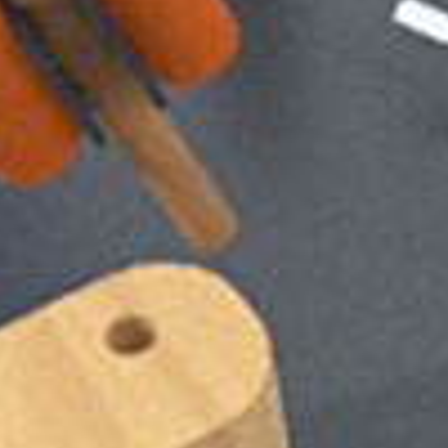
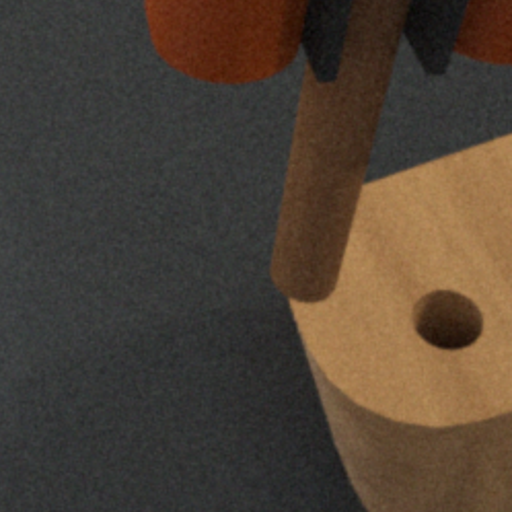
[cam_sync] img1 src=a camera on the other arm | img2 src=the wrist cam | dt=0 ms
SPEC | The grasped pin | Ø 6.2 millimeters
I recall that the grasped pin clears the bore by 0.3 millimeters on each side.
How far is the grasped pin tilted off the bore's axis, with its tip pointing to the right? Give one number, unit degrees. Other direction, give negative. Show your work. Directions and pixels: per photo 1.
Tip at [212, 228]
30 mm back along its center line: [105, 77]
If it were straight, that would be at [176, 41]
The difference has a component of 77.5 px to the left
At about 9.27 px/mm, that's 77.5 / 9.27 = 8.4 mm
Its top leans asin(8.4 / 30) = 16° that way, so its tip points to the right
Answer: 16

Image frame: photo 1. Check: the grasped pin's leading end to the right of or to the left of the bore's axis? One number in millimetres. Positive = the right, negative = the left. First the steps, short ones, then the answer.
Tip at [212, 228], bore at [130, 335]
Gap along the axis ≈ 12.9 mm
Pushed straight in, it lands at [226, 299]
Its miss has a component of 101.0 px to the right
Scale that way ≈ 8.26 px/mm
Offset = 101.0 / 8.26 = 12.2 mm
Answer: 12.2

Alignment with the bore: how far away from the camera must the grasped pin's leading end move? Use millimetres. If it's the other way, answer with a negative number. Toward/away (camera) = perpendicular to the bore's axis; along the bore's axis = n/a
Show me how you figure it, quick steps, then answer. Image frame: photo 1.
Photo 1: tip at [212, 228], bore at [130, 335]
Photo 2: tip at [303, 274], bore at [446, 319]
Let g be the gap along the axis, d the offset away from photo 1's camera, and s the offset to the right in photo 1
s ≈ 12.2 mm
In photo 1 it looks 10.0 mm out along the axis: 0.67 g + 0.74 d - 0.02 s = 10.0
In photo 2 it looks 3.8 mm out along the axis: 0.49 g - 0.87 d - 0.04 s = 3.8
Solving: g = 12.8 mm, d = 2.3 mm
Answer: -2.3
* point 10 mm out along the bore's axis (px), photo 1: [117, 280]
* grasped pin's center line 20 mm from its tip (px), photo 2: [335, 127]
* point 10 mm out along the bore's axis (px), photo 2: [440, 264]
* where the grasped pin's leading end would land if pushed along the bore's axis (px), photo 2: [323, 342]
